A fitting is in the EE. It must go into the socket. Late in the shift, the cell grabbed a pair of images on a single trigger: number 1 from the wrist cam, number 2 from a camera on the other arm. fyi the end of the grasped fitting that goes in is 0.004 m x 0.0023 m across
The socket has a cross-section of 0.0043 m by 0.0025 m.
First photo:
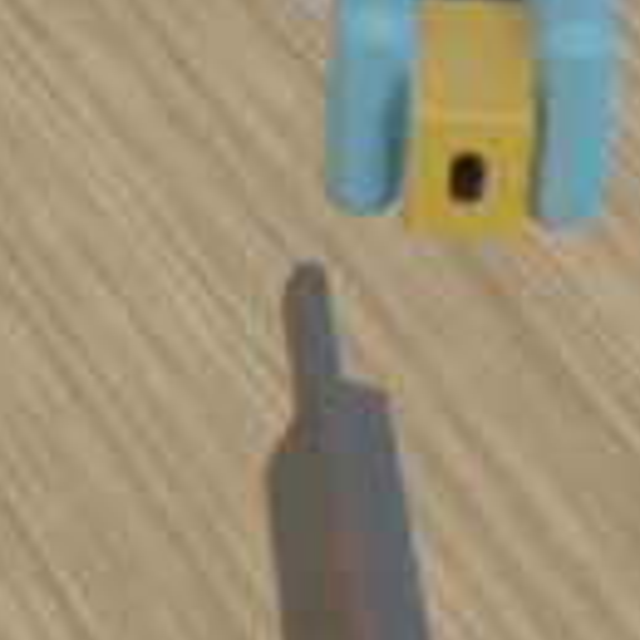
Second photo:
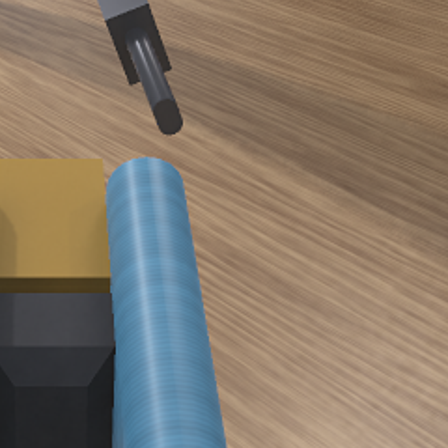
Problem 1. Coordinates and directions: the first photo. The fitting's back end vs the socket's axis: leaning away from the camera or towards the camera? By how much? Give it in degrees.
Away, 1°
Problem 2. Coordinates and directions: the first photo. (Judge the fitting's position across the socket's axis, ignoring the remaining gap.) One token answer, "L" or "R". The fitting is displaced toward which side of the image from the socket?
L
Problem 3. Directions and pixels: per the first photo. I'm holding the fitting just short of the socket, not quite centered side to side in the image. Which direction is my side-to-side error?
Leftward.
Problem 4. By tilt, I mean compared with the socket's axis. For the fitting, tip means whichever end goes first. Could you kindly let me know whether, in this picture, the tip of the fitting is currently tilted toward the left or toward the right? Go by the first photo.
The tip is tilted toward the left.
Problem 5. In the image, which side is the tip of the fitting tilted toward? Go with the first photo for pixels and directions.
Left
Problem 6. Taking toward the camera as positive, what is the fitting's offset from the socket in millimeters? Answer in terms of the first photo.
0.8 mm
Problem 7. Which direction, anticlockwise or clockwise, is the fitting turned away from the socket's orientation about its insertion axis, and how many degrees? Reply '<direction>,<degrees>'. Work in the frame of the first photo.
clockwise,20
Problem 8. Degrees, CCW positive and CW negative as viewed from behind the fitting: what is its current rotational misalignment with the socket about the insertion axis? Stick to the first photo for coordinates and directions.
-20°
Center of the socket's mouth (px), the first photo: (466, 178)
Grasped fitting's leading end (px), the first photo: (303, 285)
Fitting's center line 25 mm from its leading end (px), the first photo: (342, 557)
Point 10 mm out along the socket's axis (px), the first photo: (469, 265)
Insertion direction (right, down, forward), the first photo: [0.05, -0.43, 0.90]
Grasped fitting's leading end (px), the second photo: (168, 117)
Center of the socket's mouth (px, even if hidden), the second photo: (50, 208)
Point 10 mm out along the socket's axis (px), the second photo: (50, 142)
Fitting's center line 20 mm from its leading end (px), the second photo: (128, 20)
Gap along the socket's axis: 13.7 mm
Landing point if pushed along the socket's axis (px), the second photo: (182, 204)
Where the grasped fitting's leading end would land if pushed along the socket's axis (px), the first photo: (310, 164)
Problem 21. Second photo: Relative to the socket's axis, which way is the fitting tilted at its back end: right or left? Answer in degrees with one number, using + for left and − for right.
7
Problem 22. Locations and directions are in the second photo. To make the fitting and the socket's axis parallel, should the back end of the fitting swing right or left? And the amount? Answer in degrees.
Right, 7°
